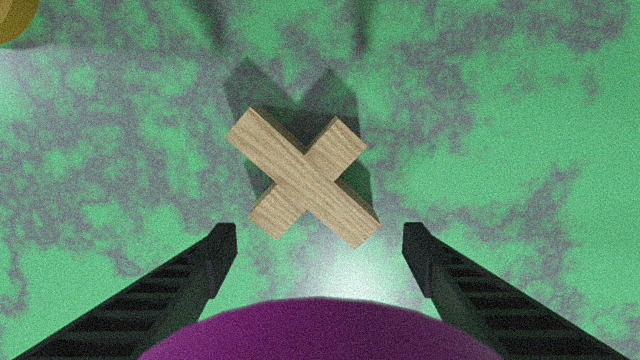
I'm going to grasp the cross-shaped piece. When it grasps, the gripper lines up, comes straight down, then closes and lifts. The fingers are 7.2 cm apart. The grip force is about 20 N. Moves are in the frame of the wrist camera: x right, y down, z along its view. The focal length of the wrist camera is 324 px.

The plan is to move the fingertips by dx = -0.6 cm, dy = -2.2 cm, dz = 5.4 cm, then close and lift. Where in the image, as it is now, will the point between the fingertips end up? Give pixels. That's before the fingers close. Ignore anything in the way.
(309, 185)

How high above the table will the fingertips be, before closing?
4.0 cm

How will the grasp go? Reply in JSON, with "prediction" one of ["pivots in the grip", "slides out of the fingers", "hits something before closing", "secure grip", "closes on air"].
{"prediction": "closes on air"}

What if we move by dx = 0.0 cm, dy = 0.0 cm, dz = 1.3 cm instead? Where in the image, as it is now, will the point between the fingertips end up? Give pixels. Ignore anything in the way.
(319, 233)

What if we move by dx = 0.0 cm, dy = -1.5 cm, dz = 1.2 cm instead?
(319, 202)

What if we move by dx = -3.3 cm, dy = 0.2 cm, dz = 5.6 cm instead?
(264, 225)

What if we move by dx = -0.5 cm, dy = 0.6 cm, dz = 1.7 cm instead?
(310, 245)
